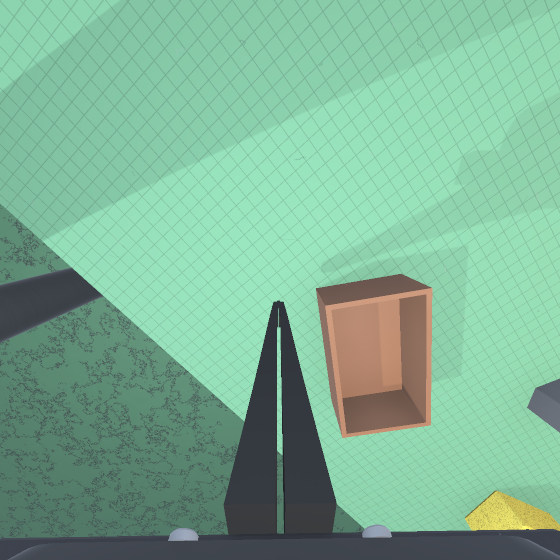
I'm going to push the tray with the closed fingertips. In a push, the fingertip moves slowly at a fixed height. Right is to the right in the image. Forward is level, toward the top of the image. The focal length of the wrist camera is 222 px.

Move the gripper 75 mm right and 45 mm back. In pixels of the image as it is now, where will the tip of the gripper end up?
[373, 358]

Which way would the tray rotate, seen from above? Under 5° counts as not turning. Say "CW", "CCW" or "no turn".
CW
